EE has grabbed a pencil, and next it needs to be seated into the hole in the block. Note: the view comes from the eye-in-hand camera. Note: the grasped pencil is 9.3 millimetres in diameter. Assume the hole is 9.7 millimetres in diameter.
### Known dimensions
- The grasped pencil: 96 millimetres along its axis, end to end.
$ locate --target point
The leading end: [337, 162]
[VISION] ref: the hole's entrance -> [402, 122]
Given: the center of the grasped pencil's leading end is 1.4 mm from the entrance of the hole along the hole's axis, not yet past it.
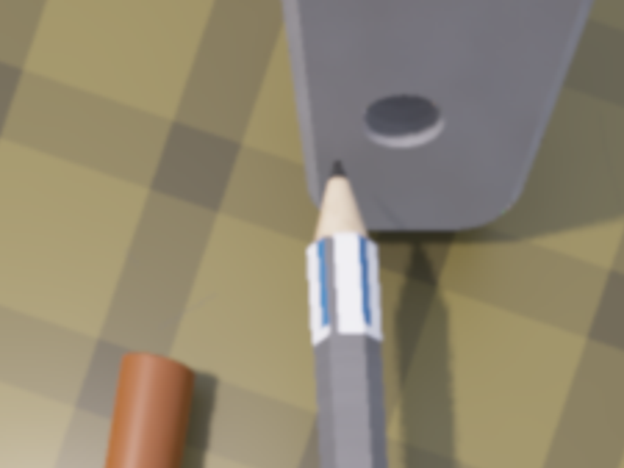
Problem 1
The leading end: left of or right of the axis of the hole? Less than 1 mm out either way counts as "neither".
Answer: Left
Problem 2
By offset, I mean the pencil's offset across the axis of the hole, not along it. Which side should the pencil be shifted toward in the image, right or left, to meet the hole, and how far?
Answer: Right, 8.7 mm
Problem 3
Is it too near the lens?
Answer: No
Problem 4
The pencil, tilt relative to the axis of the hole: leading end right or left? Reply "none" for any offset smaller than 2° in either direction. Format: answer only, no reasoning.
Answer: Left
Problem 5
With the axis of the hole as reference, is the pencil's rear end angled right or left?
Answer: Right
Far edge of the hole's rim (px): [400, 144]
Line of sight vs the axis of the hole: 59°
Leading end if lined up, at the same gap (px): [402, 132]
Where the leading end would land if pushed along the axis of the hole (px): [337, 152]
